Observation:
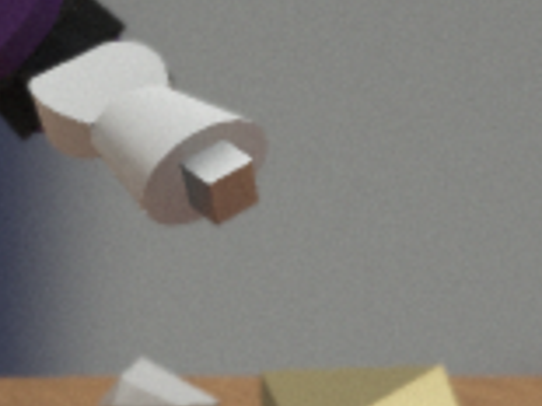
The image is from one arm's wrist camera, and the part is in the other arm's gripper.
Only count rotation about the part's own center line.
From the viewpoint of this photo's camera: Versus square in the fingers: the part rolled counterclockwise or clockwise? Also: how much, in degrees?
Clockwise, 29 degrees
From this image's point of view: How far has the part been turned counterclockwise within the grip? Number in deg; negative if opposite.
-29
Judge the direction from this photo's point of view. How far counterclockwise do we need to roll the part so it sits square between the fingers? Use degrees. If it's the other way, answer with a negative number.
29
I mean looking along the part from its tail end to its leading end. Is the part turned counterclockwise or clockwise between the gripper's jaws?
Counterclockwise
